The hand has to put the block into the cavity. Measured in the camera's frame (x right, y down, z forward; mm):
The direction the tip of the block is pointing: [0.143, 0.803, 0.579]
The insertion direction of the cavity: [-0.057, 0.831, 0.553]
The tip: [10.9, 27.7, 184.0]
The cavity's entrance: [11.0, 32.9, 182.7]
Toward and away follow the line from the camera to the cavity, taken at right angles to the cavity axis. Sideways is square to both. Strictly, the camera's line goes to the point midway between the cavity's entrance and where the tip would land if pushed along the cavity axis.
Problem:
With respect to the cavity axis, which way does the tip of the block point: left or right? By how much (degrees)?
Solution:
11 degrees right
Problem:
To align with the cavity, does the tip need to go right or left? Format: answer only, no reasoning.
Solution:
Right
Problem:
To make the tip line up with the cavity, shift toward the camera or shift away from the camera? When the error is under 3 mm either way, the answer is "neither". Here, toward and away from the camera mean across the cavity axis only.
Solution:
Toward
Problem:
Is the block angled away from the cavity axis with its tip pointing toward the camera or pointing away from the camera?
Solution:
Away
